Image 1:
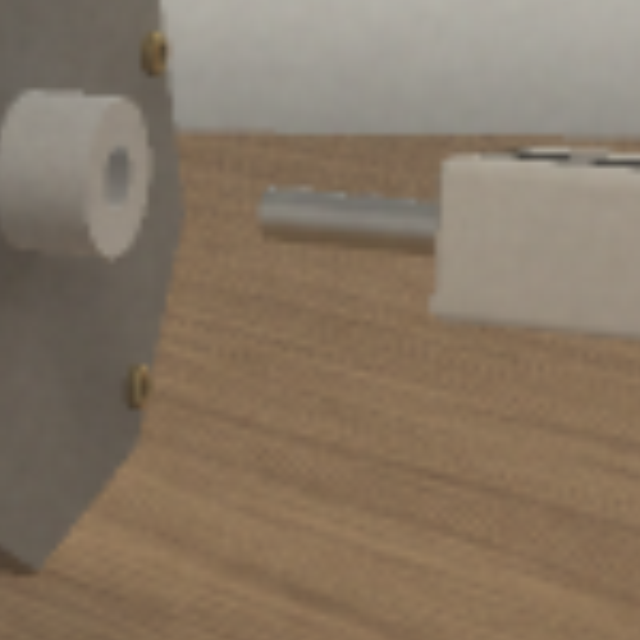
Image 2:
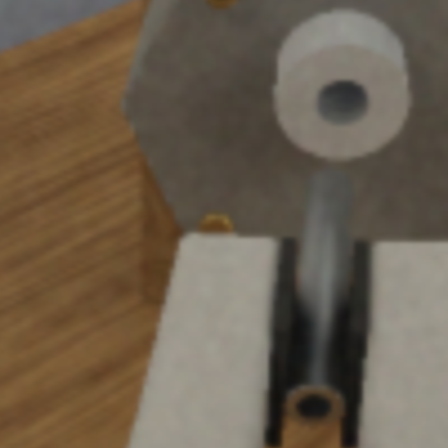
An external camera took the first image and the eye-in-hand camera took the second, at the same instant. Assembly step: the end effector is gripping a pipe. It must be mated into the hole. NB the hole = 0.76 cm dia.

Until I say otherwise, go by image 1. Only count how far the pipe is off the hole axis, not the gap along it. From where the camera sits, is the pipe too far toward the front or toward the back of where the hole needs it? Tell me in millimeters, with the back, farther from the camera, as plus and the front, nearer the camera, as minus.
-2 mm

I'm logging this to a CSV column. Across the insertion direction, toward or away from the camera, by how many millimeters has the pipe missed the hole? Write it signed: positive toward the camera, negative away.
2

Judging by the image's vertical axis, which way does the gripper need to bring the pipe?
Up
